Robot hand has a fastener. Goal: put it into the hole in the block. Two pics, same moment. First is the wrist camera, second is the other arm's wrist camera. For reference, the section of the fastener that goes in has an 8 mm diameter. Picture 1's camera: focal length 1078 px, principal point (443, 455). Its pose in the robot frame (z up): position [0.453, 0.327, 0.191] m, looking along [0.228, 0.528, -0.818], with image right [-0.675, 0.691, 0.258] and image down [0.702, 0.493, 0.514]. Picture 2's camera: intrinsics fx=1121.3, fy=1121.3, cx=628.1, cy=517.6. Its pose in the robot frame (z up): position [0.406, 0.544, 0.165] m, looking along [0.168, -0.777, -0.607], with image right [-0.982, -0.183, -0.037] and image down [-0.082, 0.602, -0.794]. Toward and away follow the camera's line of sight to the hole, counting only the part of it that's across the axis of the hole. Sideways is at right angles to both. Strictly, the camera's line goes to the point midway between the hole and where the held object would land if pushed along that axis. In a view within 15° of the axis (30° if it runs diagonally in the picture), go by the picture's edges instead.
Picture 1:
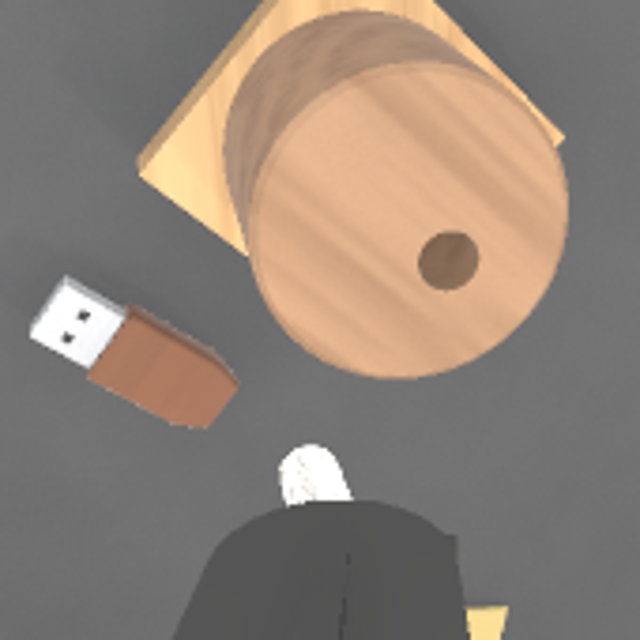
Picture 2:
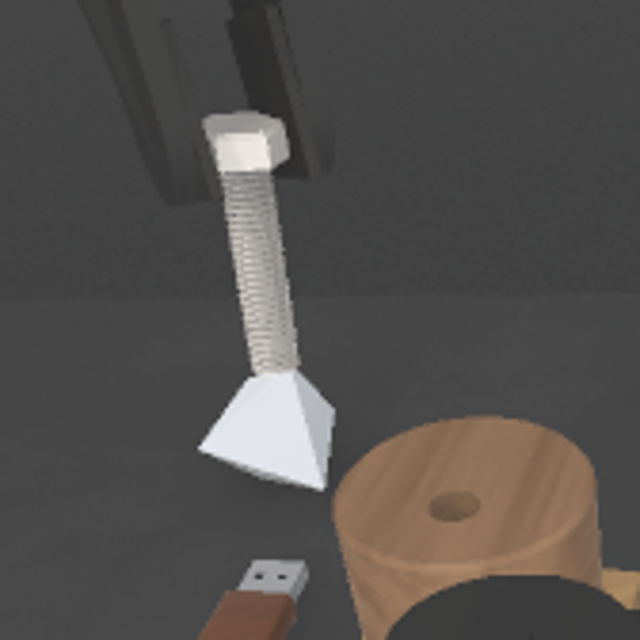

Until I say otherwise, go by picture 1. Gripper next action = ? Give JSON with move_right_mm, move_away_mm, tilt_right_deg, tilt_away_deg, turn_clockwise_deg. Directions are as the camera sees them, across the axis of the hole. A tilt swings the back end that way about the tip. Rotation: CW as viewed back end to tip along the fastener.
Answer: {"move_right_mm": 29.9, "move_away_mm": -7.6, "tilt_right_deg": -2, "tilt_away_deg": 5, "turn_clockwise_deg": 0}
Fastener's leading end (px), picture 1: (309, 471)
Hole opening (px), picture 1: (449, 261)
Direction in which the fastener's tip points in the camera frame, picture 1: [-0.26, -0.44, 0.86]
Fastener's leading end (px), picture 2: (275, 365)
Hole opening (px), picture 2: (454, 506)
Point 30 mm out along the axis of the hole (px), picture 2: (429, 353)
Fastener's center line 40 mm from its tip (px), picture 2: (237, 125)
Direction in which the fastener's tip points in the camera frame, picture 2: [-0.04, 0.82, 0.57]
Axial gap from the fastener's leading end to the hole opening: 22.7 mm
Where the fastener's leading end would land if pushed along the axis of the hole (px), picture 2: (304, 474)
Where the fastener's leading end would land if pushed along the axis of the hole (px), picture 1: (285, 391)
